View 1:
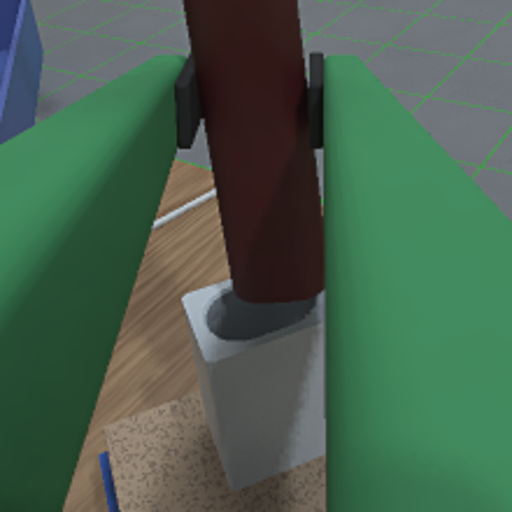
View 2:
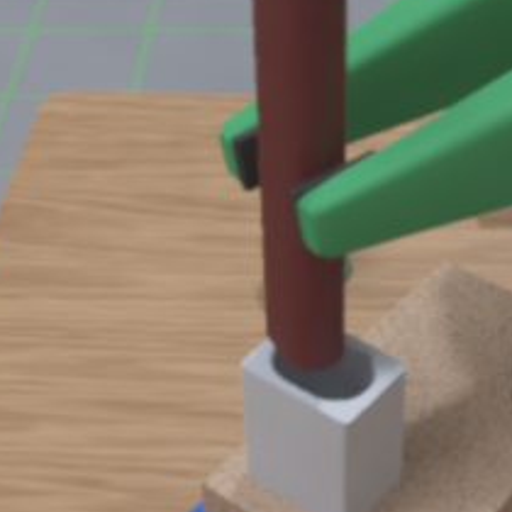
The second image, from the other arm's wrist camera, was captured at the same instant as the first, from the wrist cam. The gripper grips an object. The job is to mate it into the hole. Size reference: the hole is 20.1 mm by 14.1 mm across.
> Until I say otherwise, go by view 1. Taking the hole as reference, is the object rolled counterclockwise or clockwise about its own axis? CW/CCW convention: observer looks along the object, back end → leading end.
clockwise
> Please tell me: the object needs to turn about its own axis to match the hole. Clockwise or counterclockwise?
counterclockwise
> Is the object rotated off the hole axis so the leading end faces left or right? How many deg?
0.0 degrees
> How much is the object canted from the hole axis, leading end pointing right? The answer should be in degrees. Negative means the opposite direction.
0.0
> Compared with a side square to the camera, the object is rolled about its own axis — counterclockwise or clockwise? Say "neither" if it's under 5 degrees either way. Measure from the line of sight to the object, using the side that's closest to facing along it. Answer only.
clockwise
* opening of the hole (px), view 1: (260, 304)
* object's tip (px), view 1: (281, 280)
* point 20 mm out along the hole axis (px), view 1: (245, 212)
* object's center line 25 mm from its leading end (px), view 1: (263, 161)
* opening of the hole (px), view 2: (323, 364)
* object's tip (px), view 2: (304, 339)
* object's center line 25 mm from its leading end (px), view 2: (303, 233)
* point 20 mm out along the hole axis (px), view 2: (322, 282)
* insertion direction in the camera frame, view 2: [0.04, 0.76, 0.64]
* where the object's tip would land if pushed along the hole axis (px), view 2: (305, 354)
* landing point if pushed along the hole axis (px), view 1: (283, 297)
